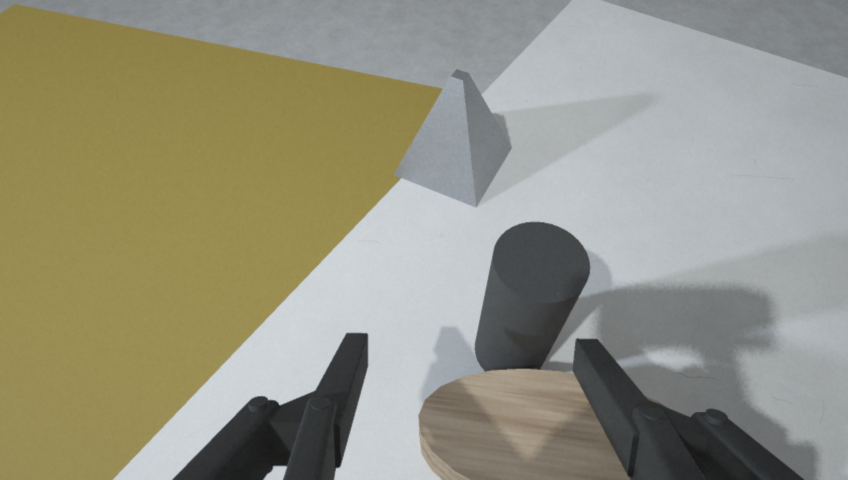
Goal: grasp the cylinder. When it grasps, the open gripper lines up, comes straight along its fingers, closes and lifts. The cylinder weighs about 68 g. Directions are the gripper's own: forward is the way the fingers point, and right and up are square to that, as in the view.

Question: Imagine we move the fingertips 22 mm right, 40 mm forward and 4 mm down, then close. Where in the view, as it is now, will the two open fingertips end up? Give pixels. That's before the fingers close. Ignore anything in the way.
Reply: [435, 315] and [600, 319]

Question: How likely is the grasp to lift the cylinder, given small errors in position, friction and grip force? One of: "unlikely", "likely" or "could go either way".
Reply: likely

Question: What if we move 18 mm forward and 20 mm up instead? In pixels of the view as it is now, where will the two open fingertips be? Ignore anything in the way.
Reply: [374, 274] and [565, 278]

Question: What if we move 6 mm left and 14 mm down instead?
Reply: [350, 386] and [551, 392]

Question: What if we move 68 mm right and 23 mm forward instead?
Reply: [558, 325] and [741, 329]
